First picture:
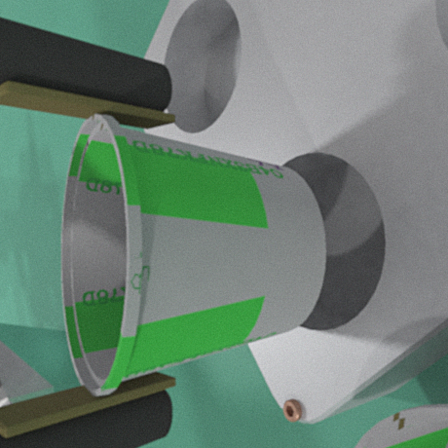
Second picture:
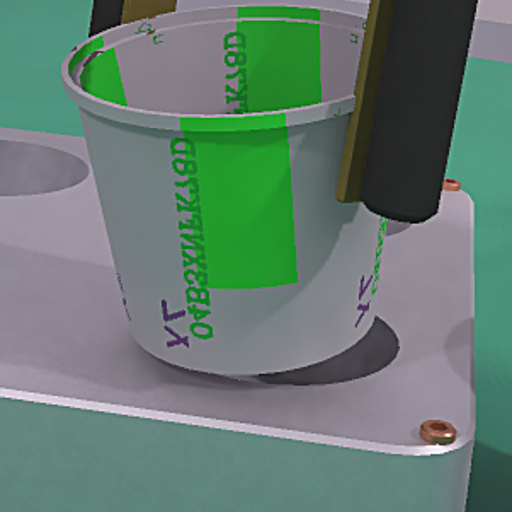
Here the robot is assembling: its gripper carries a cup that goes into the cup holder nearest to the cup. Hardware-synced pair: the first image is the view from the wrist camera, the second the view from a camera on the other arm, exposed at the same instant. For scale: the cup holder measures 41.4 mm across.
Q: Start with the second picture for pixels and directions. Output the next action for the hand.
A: Tilt the cup's rear end 7 degrees right and 7 degrees away from the camera, pivoting on its leading end. Shift the cup 4 mm right and 6 mm away from the camera. Then push it straight in.
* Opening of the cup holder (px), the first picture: (309, 240)
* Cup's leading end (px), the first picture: (272, 248)
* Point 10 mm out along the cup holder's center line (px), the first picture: (278, 241)
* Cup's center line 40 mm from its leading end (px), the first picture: (101, 252)
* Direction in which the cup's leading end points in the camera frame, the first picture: [0.85, 0.02, 0.52]
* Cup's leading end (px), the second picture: (251, 311)
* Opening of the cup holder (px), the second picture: (272, 330)
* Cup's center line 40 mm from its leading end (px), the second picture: (238, 72)
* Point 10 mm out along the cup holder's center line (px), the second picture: (278, 273)
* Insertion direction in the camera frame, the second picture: [-0.08, 0.97, 0.24]
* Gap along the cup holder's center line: 5 mm
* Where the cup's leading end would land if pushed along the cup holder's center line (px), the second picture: (248, 343)
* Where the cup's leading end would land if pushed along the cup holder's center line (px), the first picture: (288, 247)
